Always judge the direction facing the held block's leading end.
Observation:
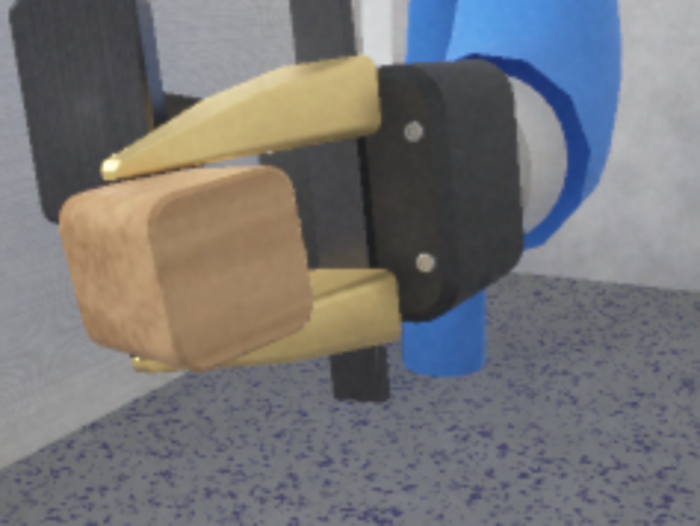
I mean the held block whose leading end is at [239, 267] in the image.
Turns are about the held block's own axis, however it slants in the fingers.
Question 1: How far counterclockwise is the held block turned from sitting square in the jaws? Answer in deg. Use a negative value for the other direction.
5
